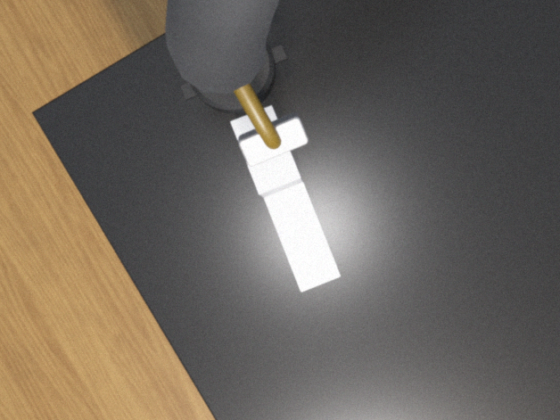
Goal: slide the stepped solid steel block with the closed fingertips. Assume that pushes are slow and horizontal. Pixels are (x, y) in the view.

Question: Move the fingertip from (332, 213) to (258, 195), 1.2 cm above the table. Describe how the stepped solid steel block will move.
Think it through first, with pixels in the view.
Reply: In the view, it goes mostly left.
The center of mass is at (276, 173).
The push's line passes below the center of mass.
Pushing left, below the center of mass, turns it clockwise.
Answer: It slides, and turns clockwise by about 30° (seen from above).
